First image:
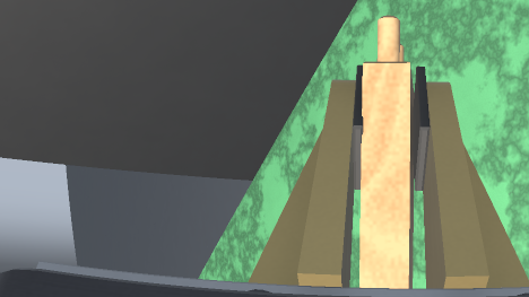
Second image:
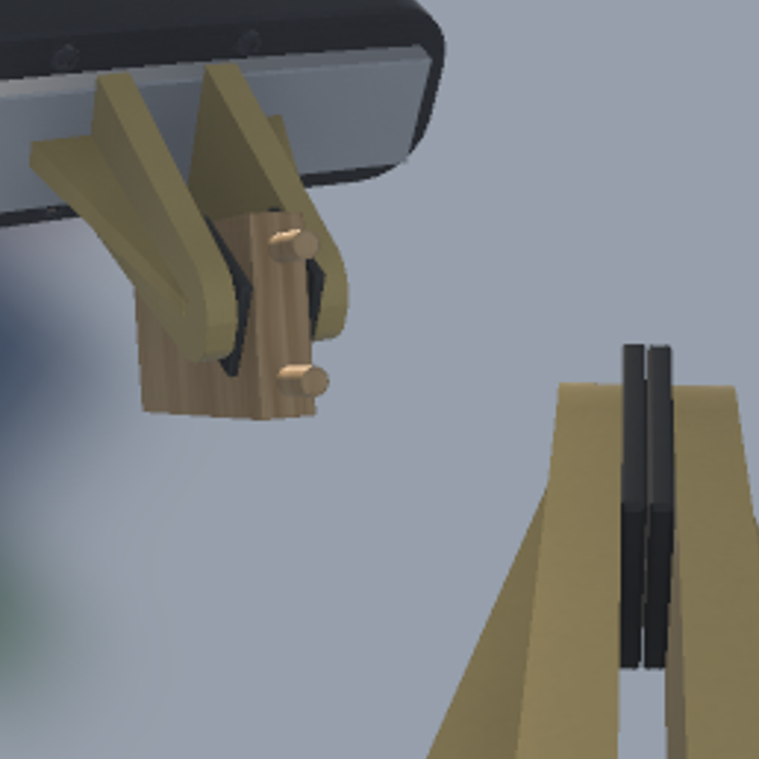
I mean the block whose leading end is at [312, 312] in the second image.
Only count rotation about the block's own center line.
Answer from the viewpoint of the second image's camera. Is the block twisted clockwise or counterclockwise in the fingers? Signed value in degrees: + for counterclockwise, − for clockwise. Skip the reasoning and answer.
-5.0
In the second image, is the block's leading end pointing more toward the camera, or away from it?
Toward
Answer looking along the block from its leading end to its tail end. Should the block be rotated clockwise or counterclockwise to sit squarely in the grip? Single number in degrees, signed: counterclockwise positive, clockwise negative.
5.0
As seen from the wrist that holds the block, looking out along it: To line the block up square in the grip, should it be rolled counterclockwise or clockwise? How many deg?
Clockwise, 5.0°
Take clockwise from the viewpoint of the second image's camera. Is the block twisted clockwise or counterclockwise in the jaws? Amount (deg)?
Clockwise, 5.0°
